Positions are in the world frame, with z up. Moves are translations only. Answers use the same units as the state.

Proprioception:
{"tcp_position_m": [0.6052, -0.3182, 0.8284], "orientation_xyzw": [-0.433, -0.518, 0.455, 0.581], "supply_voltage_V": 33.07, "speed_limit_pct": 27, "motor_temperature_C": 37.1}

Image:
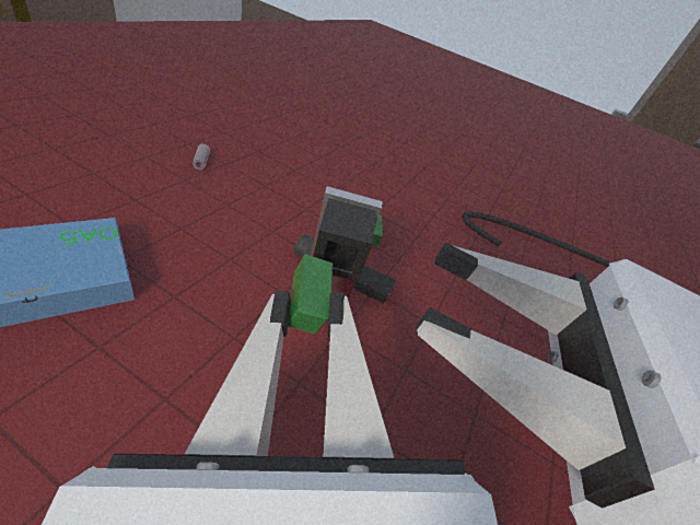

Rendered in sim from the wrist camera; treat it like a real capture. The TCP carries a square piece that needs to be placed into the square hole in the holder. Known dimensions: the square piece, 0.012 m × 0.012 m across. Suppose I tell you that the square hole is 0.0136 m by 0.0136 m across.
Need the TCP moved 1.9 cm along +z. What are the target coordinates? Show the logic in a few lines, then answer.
Now at [0.6052, -0.3182, 0.8284]
Move by [0.0000, 0.0000, 0.0190]
x: 0.6052 + 0.0000 = 0.6052
y: -0.3182 + 0.0000 = -0.3182
z: 0.8284 + 0.0190 = 0.8474
Answer: [0.6052, -0.3182, 0.8474]
